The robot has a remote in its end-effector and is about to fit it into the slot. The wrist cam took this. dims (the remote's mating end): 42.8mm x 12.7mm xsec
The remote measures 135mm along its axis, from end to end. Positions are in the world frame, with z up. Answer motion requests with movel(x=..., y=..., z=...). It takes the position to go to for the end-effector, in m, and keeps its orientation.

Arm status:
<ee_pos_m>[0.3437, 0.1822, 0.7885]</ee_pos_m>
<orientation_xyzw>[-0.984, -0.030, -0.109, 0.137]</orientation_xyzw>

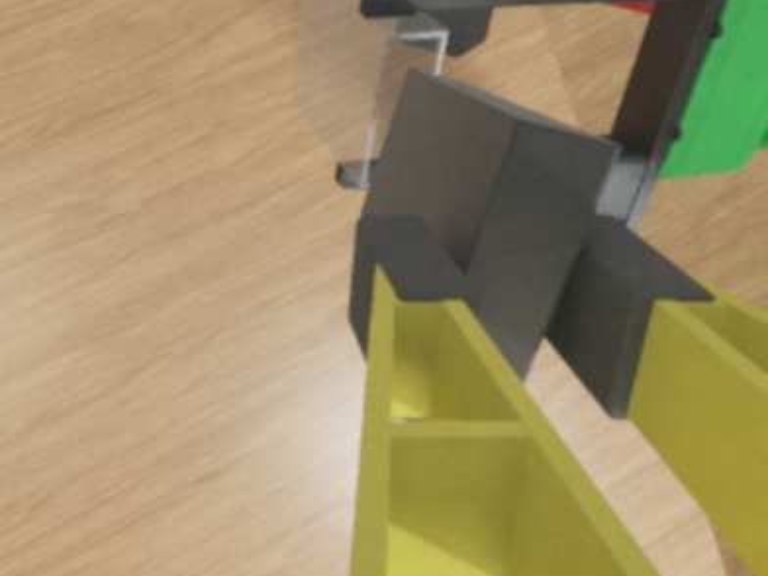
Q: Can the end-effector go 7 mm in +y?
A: movel(x=0.3437, y=0.1892, z=0.7885)
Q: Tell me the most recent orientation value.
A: [-0.984, -0.030, -0.109, 0.137]
